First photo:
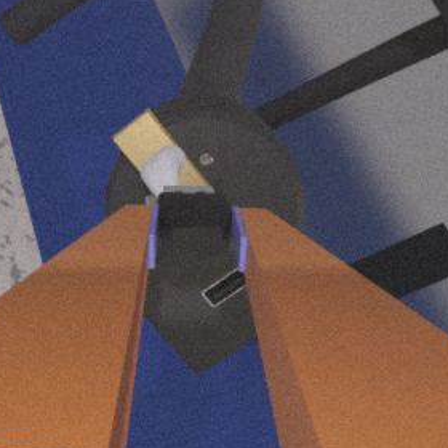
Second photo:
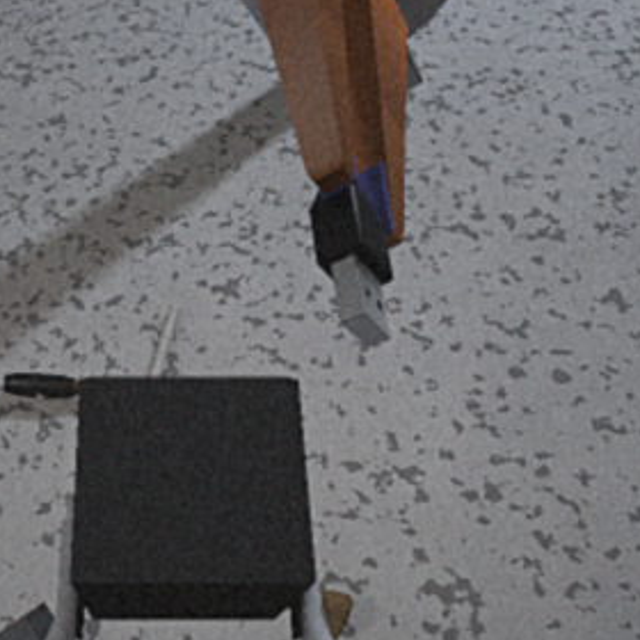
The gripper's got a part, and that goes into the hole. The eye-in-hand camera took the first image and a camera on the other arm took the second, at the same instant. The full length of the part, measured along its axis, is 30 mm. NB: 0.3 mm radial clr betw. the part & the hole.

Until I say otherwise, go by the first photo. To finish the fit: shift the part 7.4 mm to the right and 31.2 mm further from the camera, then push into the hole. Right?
Not yet. Tilt the part's back end 3 degrees to the left, pivoting on its tip. Twist it 40 degrees anticlockwise, as seen from its back end. Then make that move, and guide it straight in.
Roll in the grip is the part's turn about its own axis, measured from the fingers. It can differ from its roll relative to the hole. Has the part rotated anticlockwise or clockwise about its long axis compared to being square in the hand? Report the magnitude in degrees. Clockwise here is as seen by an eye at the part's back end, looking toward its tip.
0 degrees
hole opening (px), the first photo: (226, 287)
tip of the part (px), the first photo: (187, 194)
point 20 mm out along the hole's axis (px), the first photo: (232, 325)
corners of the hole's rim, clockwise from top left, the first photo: (202, 293), (239, 267), (250, 281), (213, 306)
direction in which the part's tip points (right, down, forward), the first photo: [-0.02, -0.31, 0.95]
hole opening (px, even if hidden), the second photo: (190, 407)
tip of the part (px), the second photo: (366, 332)
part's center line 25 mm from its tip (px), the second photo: (346, 215)
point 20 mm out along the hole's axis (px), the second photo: (188, 315)
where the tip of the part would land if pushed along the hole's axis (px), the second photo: (372, 381)
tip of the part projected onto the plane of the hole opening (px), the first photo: (187, 182)
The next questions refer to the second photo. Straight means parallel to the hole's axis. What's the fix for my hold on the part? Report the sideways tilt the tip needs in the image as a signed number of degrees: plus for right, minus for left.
-2°
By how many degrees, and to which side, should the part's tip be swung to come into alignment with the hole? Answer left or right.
2 degrees, left
